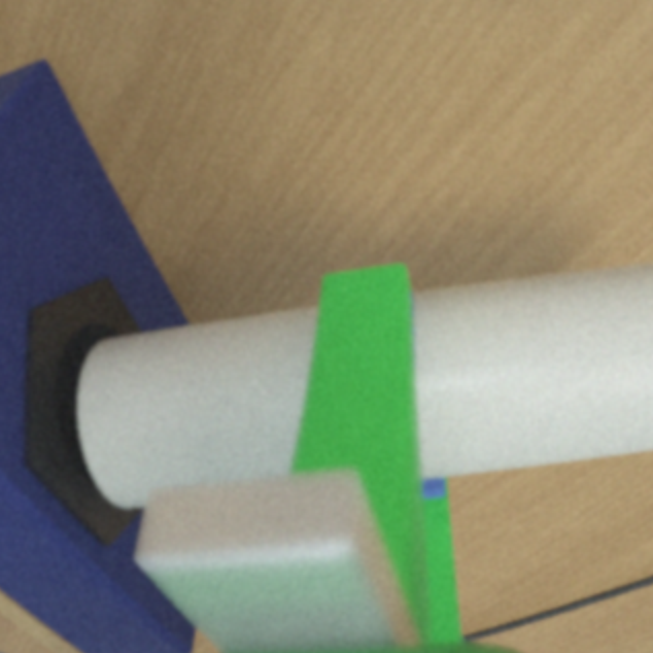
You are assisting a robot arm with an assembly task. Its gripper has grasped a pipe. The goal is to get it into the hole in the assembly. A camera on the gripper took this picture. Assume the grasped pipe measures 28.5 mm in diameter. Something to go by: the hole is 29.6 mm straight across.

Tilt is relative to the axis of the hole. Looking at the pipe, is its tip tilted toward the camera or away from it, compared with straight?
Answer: toward
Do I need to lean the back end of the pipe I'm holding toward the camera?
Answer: Yes.
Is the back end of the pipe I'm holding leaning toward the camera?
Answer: No.
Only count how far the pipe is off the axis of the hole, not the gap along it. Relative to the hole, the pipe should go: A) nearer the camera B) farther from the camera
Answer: B
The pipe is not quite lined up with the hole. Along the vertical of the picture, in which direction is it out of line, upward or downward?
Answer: Downward
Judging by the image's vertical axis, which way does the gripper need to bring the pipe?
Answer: Up
